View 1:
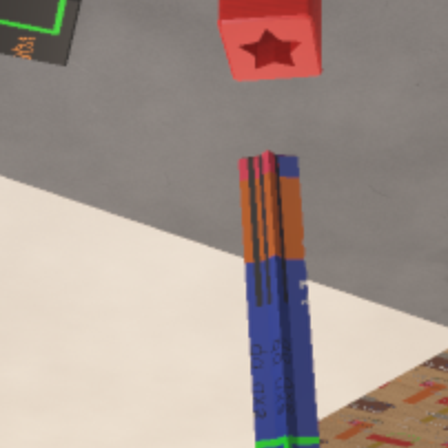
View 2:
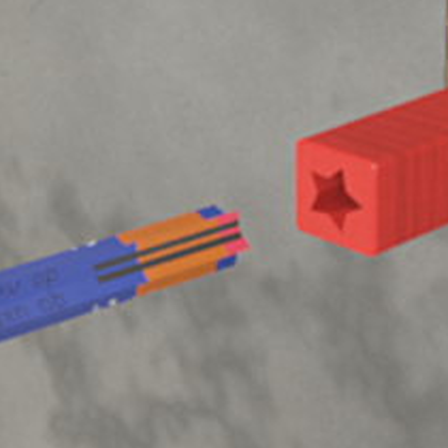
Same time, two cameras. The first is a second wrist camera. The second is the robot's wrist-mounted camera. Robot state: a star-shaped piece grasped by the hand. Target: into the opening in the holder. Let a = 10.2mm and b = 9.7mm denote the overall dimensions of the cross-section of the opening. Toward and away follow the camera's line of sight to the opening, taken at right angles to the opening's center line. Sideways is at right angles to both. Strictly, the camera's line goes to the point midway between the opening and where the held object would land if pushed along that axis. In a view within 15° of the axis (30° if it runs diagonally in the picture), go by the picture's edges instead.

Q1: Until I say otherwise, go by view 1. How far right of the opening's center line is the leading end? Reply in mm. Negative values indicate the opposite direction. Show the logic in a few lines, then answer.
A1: Leading end at (268, 159), opening at (271, 50)
Gap along the axis ≈ 19.7 mm
Pushed straight in, it lands at (270, 54)
Its miss has a component of 0.7 px left
Scale that way ≈ 6.46 px/mm
Offset = 0.7 / 6.46 = 0.1 mm
Answer: -0.1

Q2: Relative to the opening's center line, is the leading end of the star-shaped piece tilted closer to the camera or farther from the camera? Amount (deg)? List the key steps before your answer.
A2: If it were straight, the star-shaped piece would be seen about 56° from end-on
It's seen about 67° from end-on
Its tail end leans 67 - 56 = 11° farther from the camera, so its leading end points closer to the camera
Answer: 11° closer

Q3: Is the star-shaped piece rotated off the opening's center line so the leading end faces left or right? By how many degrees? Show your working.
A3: Leading end at (268, 159)
30 mm back along its center line: (281, 356)
If it were straight, that would be at (264, 343)
The difference has a component of 18.0 px right
At about 7.26 px/mm, that's 18.0 / 7.26 = 2.5 mm
Its tail end leans asin(2.5 / 30) = 5° that way, so its leading end points left
Answer: 5° left

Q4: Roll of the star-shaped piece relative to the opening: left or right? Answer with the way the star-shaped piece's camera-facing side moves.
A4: right
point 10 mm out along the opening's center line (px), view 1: (270, 103)
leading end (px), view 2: (232, 232)
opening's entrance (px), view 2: (333, 198)
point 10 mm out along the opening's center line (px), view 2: (285, 216)
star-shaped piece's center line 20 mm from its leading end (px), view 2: (106, 272)
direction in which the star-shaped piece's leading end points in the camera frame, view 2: [0.90, -0.22, 0.38]
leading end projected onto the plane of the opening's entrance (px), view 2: (329, 195)
